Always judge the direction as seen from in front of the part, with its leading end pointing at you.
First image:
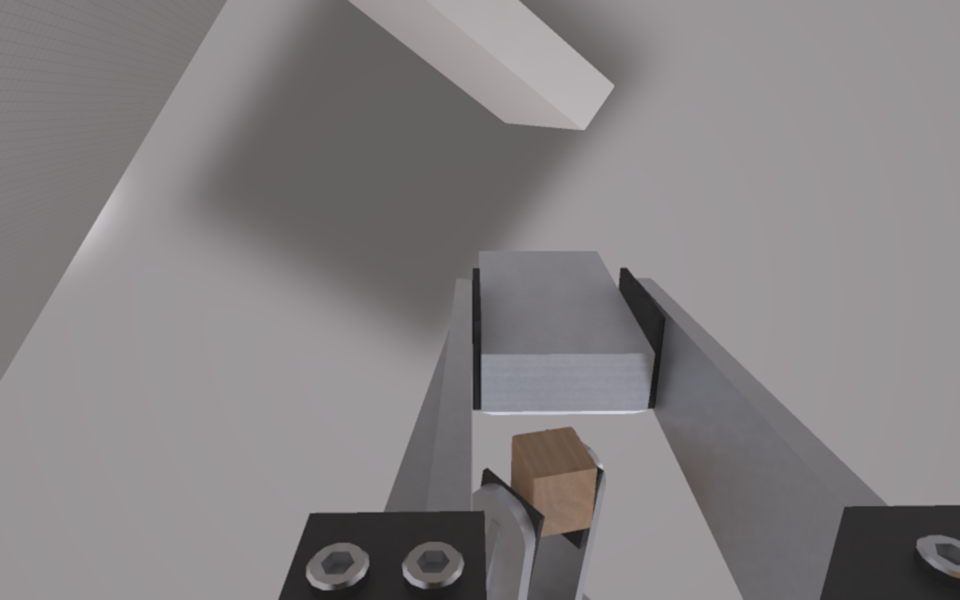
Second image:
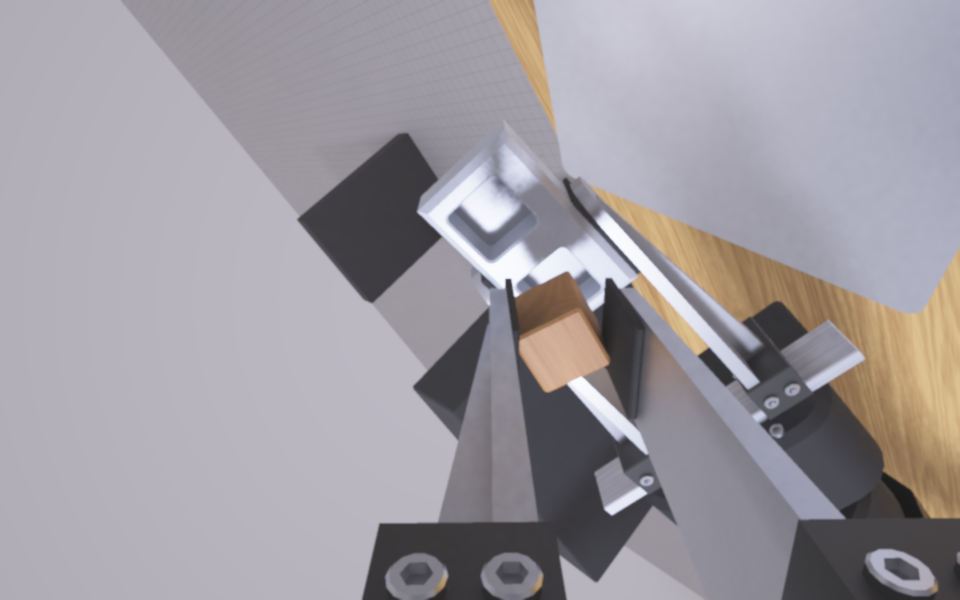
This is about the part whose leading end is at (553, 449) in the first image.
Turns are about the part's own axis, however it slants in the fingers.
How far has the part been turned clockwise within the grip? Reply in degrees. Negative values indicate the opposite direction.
30

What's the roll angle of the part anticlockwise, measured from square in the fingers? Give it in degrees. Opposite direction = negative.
-30
